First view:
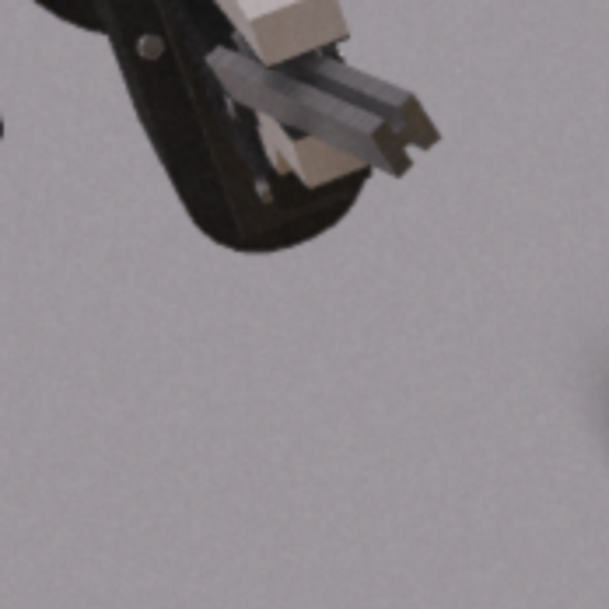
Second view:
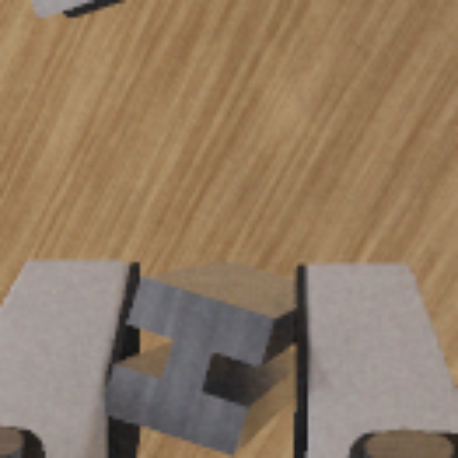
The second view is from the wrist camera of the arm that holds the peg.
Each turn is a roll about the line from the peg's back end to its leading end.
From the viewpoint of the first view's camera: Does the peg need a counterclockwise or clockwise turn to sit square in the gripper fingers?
clockwise
